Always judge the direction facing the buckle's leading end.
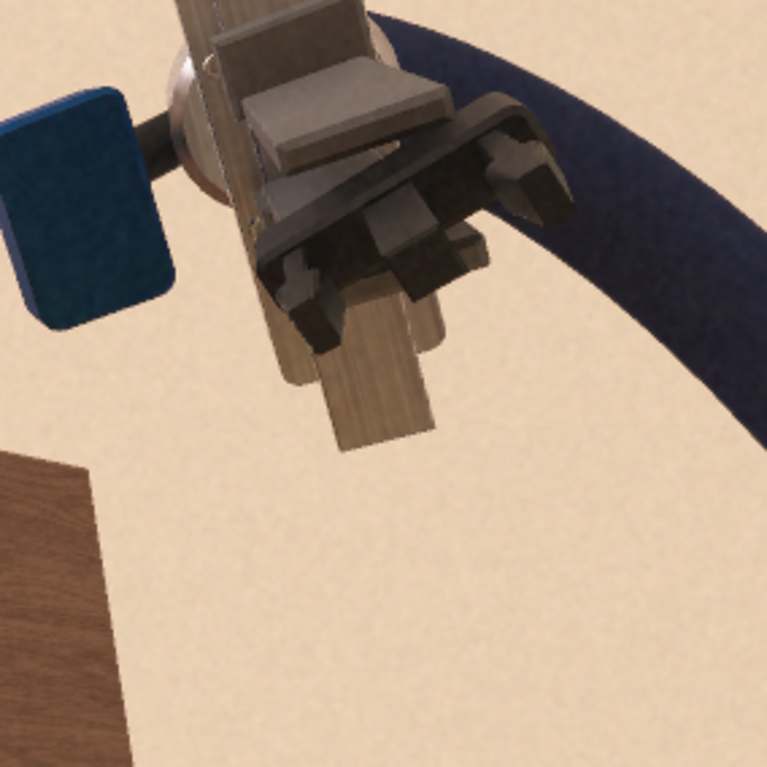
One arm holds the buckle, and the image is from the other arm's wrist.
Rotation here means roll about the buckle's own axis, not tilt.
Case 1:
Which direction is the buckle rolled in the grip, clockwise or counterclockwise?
Counterclockwise
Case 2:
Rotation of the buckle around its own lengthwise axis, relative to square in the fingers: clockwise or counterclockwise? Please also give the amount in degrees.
Counterclockwise, 16 degrees
